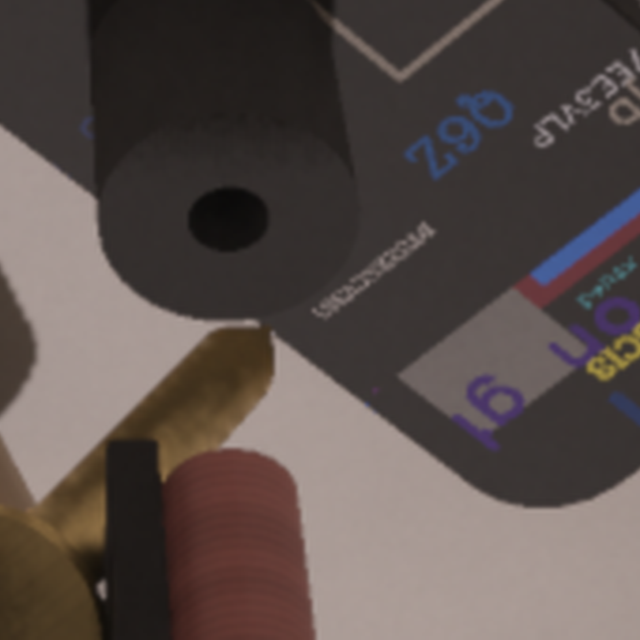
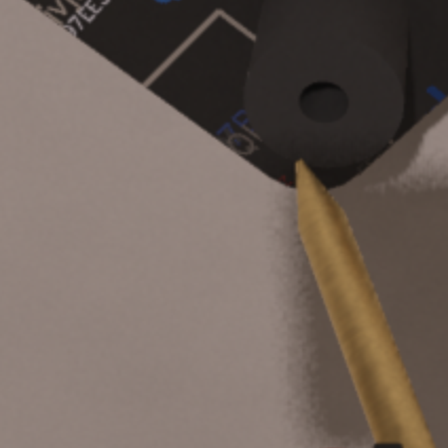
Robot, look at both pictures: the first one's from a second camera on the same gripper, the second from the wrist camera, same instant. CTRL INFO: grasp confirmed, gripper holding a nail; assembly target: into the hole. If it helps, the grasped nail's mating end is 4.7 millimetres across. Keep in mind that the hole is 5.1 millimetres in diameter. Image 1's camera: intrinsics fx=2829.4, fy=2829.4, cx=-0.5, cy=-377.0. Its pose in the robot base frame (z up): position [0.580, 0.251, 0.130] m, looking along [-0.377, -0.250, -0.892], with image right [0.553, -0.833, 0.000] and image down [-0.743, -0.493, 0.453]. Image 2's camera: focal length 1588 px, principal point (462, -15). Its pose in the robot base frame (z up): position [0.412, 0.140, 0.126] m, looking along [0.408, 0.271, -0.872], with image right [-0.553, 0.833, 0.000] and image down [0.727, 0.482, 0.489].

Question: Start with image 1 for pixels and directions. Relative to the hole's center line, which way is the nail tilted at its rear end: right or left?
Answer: Left

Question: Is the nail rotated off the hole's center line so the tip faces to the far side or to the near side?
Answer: Far side

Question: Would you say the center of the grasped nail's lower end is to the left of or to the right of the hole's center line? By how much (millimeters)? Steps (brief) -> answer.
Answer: Tip at (267, 330), hole at (228, 219)
Gap along the axis ≈ 10.3 mm
Pushed straight in, it lands at (253, 218)
Its miss has a component of 25.2 px right
Scale that way ≈ 16.2 px/mm
Offset = 25.2 / 16.2 = 1.6 mm
Answer: Right, 1.6 mm

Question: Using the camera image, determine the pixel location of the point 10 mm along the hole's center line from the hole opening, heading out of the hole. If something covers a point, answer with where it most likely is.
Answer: (240, 328)

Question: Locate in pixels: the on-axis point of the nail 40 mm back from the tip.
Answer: (28, 586)

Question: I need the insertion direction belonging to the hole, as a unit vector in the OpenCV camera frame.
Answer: [0.00, -0.45, 0.89]

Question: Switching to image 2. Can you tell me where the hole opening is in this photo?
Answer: (323, 102)

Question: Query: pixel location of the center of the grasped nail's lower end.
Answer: (299, 162)

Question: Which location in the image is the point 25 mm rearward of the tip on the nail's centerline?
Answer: (386, 392)

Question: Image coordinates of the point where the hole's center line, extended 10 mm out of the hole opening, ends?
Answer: (315, 159)

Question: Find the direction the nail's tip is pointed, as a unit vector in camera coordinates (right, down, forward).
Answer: [-0.36, -0.74, 0.57]

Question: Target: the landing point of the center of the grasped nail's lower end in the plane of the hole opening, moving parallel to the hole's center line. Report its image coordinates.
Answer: (308, 102)

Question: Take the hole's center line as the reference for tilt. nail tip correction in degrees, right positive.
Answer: 25

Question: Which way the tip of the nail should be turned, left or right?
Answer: It should be turned to the right.
